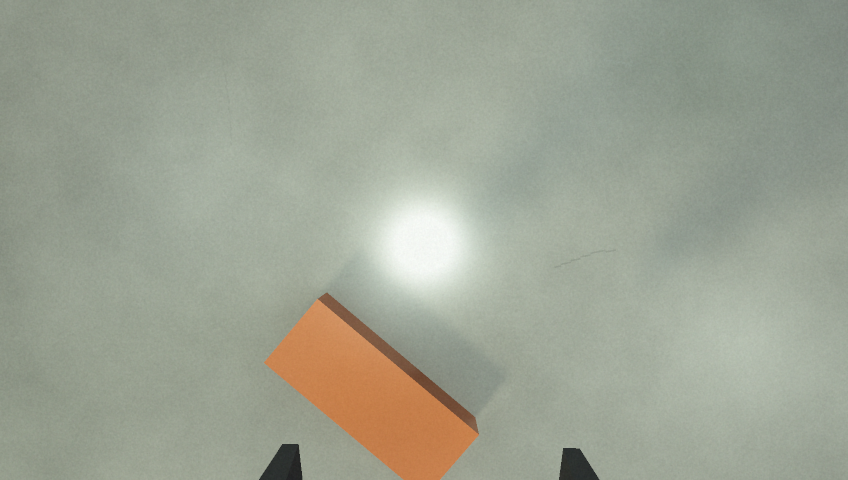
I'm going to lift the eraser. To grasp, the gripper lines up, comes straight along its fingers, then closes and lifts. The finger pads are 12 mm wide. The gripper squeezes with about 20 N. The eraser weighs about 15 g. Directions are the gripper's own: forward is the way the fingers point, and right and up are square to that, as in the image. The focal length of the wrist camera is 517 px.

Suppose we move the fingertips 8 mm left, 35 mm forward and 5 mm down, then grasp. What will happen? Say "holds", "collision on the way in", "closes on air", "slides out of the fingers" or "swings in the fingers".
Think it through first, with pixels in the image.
Open fingertips: (304, 382) and (503, 384)
Their height above the table: 8 mm
Way in: a finger hits the eraser at (299, 390).
Answer: collision on the way in

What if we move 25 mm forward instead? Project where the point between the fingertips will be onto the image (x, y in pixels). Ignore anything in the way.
(430, 391)

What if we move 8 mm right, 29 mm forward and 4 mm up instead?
(459, 370)
